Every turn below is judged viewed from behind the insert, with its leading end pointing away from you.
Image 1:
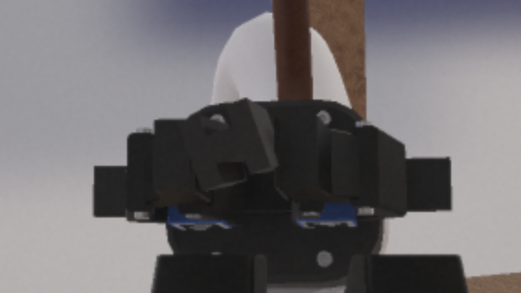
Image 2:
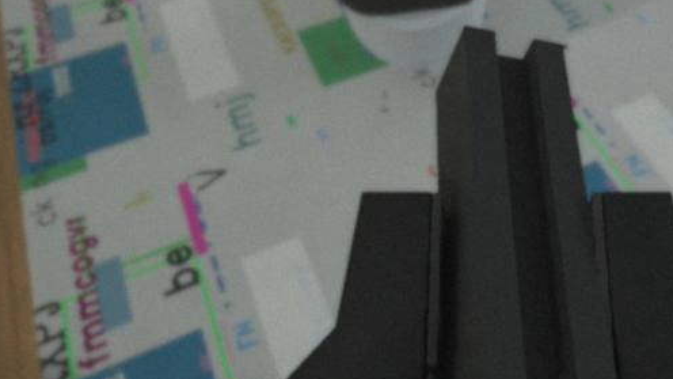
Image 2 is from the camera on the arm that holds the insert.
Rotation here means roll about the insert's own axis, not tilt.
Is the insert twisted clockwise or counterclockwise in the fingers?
clockwise
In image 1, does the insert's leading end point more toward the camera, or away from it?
toward
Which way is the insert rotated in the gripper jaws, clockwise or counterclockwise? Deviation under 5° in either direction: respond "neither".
clockwise
